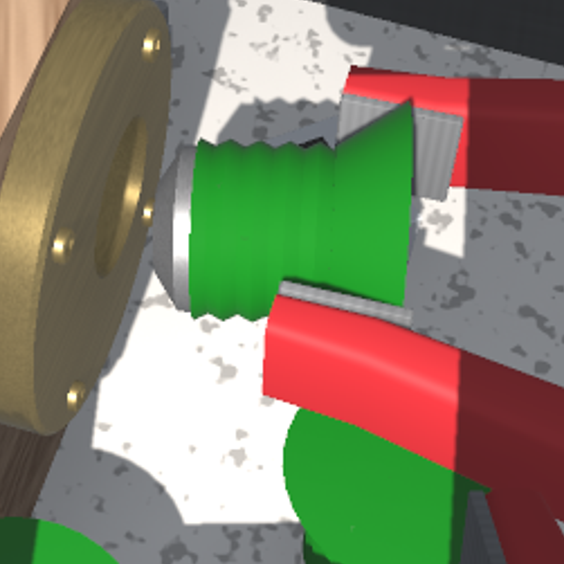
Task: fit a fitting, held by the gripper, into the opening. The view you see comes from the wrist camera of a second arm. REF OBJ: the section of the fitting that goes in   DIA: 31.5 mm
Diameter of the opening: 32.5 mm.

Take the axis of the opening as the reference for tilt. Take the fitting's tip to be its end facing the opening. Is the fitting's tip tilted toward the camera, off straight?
Yes.

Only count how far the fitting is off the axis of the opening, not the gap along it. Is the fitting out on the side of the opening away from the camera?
No

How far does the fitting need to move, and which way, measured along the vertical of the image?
3.9 mm toward the top

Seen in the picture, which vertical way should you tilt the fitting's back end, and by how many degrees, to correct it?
Down, 12°

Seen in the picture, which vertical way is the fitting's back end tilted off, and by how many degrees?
Up, 12°
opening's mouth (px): (121, 197)
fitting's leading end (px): (158, 228)
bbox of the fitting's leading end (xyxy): [152, 180, 163, 274]
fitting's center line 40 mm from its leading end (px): (368, 236)
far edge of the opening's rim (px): (137, 202)
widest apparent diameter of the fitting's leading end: 94 px
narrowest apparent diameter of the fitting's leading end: 11 px
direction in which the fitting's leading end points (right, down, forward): [-1.00, -0.05, 0.07]
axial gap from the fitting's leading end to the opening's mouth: 9.2 mm
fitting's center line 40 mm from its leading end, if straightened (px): (361, 280)
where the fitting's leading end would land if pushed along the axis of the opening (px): (112, 216)
